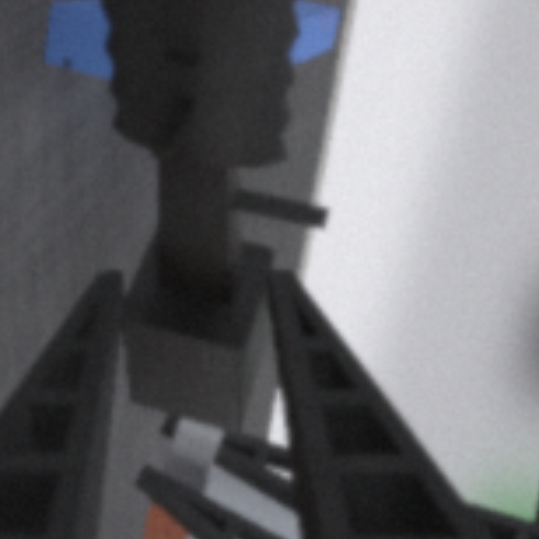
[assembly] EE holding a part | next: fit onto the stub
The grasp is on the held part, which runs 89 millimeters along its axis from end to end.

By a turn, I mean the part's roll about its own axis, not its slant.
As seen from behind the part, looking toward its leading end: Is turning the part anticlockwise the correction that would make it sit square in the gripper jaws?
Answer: yes

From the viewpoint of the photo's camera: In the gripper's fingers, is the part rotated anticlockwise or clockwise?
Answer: clockwise
